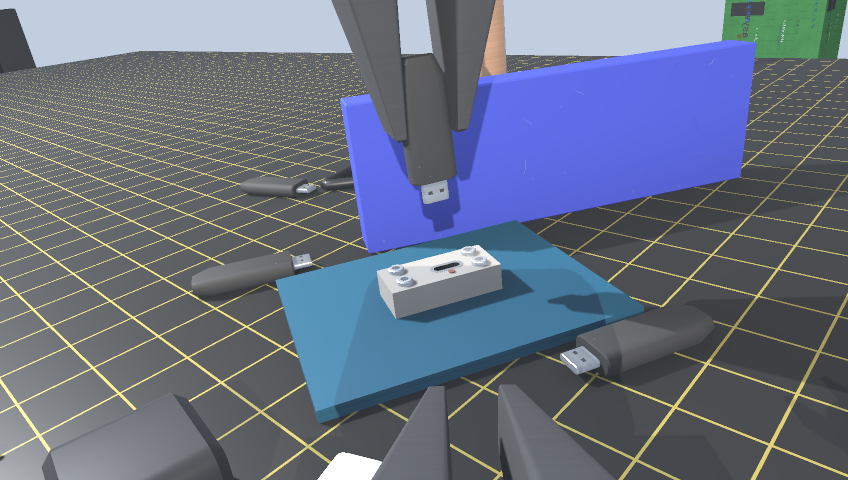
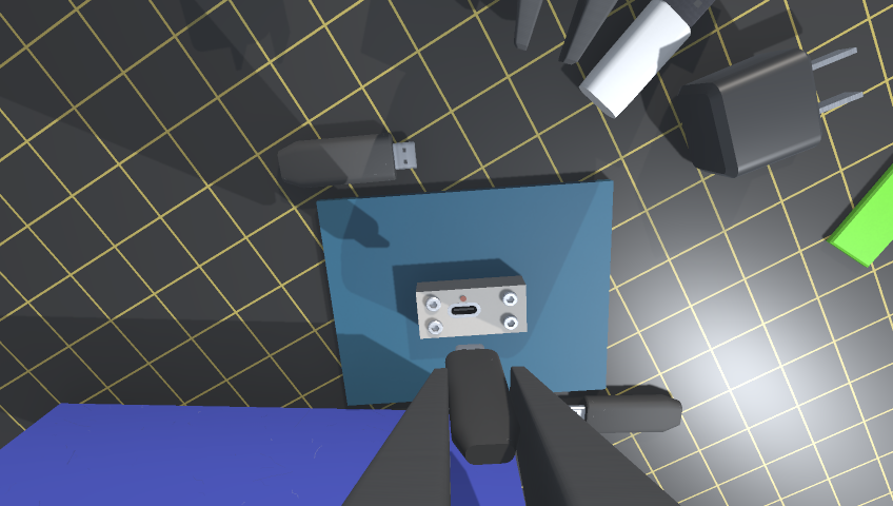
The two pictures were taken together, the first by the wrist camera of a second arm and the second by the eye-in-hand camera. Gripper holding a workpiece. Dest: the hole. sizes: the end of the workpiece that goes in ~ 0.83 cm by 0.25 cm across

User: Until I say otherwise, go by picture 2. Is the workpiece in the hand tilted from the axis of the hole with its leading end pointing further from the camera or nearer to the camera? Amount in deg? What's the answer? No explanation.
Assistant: 0°
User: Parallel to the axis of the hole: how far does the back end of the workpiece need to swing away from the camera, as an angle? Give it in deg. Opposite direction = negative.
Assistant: 0
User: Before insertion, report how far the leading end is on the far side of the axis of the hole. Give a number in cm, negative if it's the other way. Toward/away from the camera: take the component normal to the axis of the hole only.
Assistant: +0.18
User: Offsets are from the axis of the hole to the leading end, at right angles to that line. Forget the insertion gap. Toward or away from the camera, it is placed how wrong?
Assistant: Too far away from the camera
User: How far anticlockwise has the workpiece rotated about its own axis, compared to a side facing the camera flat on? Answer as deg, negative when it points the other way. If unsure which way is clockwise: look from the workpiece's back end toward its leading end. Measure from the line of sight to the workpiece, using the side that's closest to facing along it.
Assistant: -9
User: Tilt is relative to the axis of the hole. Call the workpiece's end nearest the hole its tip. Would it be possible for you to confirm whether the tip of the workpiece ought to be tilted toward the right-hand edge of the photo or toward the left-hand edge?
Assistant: It ought to be tilted toward the right-hand edge.
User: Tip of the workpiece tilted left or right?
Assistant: Left
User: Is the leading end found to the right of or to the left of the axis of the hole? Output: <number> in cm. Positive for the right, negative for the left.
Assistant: +0.05
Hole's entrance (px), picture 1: (446, 266)
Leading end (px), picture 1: (436, 200)
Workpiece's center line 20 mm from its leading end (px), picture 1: (427, 137)
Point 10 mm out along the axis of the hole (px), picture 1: (443, 238)
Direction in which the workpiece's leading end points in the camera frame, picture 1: [0.14, 0.90, 0.42]
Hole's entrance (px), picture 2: (464, 310)
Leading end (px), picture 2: (469, 347)
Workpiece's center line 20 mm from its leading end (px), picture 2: (477, 387)
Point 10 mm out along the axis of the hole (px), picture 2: (465, 323)
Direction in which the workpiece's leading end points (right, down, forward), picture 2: [-0.05, -0.30, 0.95]
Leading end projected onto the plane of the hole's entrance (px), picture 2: (466, 315)
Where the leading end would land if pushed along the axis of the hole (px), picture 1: (443, 264)
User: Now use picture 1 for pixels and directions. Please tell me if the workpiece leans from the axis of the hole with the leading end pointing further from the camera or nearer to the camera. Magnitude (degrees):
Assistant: 1° further
